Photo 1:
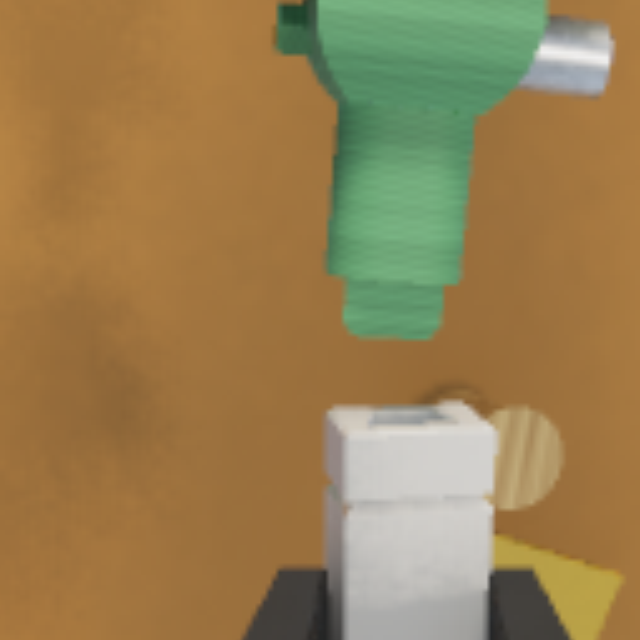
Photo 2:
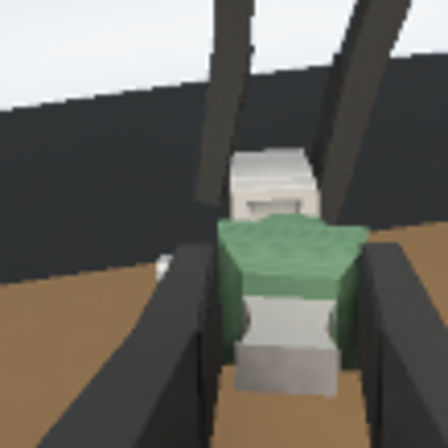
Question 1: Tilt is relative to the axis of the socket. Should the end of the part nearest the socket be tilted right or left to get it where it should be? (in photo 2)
left
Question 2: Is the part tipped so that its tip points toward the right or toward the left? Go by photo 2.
Its tip points toward the right.
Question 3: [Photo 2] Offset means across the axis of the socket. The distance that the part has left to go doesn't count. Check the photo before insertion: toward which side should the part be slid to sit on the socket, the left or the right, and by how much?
The left, 2.1 mm
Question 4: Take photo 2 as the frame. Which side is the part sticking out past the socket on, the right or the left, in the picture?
right
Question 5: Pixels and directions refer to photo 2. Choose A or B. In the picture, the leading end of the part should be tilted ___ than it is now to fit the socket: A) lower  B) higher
A
